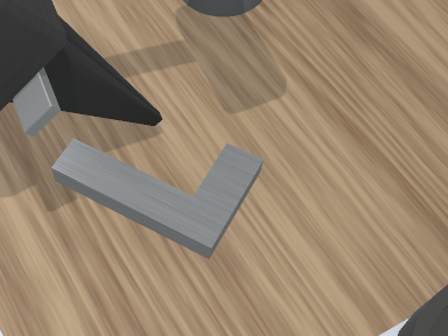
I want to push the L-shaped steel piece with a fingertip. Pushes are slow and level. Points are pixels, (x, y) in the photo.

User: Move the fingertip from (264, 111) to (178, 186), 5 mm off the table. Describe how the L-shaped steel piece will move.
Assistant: It slides along with almost no turn.
